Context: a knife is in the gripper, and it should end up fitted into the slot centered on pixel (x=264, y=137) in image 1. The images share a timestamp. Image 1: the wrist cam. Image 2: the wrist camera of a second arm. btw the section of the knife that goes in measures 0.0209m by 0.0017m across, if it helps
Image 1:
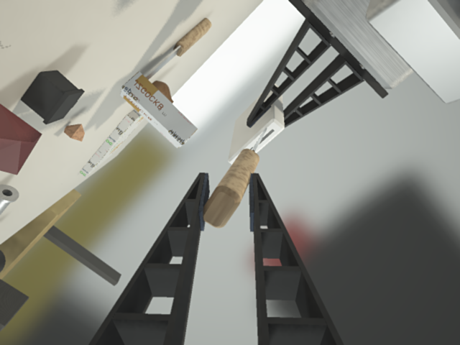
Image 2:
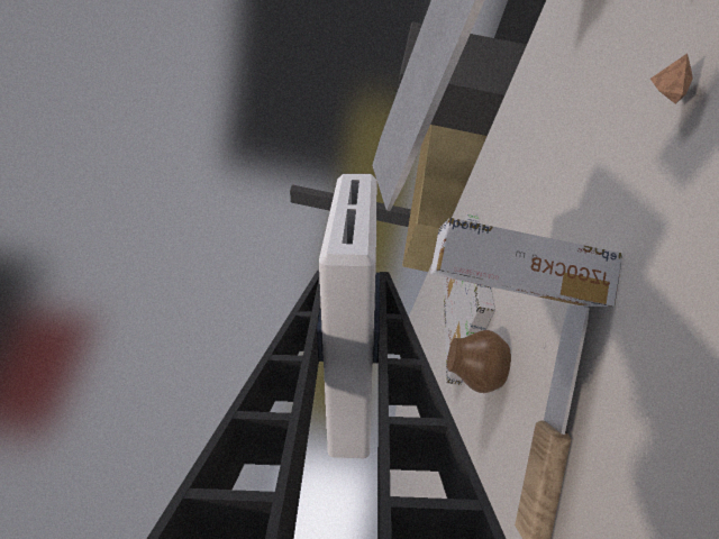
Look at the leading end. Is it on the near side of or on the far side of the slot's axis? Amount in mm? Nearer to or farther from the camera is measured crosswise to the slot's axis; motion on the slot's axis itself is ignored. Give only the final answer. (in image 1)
7.9 mm to the near side
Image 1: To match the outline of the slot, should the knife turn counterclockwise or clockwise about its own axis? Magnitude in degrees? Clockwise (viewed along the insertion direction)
12° clockwise
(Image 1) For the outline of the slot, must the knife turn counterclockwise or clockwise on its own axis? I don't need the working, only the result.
Clockwise
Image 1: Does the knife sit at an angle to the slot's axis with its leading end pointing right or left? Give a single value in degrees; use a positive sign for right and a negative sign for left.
7
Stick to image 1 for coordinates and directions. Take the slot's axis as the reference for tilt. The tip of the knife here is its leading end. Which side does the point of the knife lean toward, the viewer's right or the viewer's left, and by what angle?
The viewer's right, 7°
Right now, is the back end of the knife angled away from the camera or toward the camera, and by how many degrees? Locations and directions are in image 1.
Toward the camera, 19 degrees
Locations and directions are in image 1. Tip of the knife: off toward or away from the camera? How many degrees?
Away, 19°
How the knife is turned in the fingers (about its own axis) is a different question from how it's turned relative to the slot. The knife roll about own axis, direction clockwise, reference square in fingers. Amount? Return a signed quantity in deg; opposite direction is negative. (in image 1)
30
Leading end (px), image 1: [259, 138]
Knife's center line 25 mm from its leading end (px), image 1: [254, 146]
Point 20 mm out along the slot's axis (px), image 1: [264, 151]
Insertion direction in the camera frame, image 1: [0.11, -0.65, 0.76]
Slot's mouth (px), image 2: [349, 224]
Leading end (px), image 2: [380, 186]
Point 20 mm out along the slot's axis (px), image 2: [349, 151]
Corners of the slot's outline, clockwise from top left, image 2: [347, 208], [356, 208], [352, 244], [341, 243]
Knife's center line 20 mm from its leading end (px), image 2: [410, 111]
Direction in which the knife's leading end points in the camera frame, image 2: [-0.30, 0.71, 0.63]
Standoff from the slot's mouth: 12.4 mm
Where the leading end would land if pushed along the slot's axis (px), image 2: [379, 231]
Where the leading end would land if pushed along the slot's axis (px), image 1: [260, 129]
